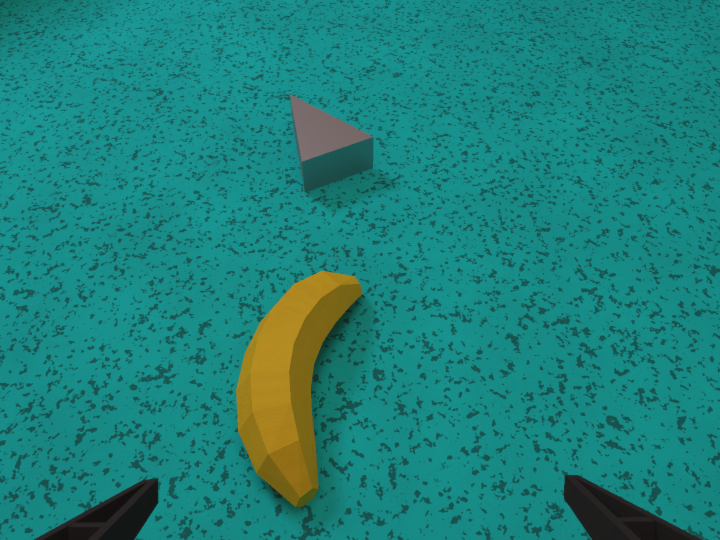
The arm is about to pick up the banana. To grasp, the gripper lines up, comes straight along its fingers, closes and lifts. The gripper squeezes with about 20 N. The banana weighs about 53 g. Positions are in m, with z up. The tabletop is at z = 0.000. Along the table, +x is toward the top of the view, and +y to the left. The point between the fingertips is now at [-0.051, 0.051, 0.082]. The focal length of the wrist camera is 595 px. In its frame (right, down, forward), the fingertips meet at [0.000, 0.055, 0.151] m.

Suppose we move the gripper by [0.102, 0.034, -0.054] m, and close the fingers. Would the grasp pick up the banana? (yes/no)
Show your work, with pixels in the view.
Open fingertips: [165, 305] and [402, 302]
Their height above the table: 0.028 m
Way in: clear.
The fingers overlap it by 0.001 m from their tips.
They meet a corner or a slope.
That's too steep for friction to hold.
Answer: no

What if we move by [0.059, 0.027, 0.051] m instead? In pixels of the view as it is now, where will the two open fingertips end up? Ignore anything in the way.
[51, 184] and [454, 180]

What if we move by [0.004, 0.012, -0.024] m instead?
[141, 510] and [499, 506]
